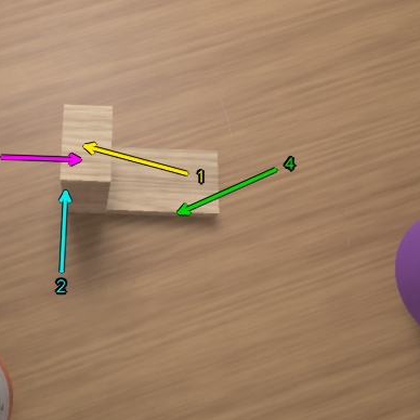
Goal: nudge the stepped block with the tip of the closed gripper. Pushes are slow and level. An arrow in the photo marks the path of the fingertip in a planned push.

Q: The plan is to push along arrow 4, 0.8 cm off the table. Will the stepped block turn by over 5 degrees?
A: Yes
